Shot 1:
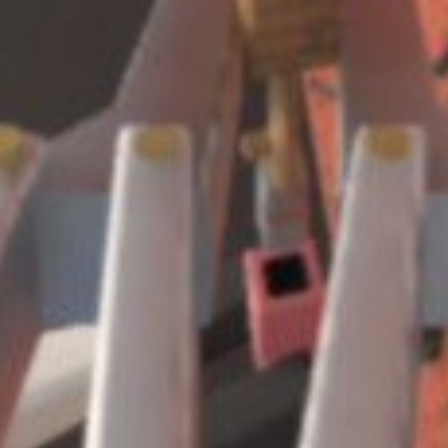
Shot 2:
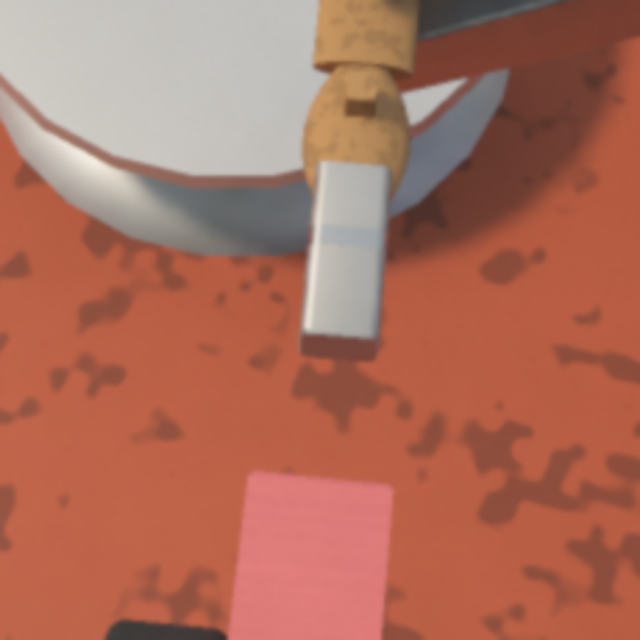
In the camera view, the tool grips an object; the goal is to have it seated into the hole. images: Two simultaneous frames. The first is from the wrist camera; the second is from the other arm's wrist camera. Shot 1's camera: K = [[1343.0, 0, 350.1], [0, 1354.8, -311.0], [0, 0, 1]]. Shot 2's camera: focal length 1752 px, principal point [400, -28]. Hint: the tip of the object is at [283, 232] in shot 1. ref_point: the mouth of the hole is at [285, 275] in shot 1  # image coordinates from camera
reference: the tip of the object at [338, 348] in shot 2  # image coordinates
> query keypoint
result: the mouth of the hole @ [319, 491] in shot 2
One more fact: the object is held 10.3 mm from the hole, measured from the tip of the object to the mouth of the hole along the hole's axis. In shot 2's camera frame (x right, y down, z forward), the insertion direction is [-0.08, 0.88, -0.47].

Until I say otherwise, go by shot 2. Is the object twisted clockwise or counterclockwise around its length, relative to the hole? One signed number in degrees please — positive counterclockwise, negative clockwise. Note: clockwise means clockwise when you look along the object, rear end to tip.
0
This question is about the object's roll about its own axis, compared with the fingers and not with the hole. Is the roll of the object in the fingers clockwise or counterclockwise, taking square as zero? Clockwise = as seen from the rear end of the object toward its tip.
Counterclockwise
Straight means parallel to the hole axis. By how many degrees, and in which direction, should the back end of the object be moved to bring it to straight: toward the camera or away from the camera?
3°, toward the camera
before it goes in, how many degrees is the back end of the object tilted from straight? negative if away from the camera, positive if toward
-3°
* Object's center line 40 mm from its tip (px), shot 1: [284, 24]
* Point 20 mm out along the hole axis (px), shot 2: [347, 221]
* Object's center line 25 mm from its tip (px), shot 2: [365, 46]
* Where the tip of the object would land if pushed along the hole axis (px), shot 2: [323, 492]
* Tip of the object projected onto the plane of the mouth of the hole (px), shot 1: [285, 277]
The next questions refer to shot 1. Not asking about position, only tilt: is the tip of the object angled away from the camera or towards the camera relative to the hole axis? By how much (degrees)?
Towards, 1°
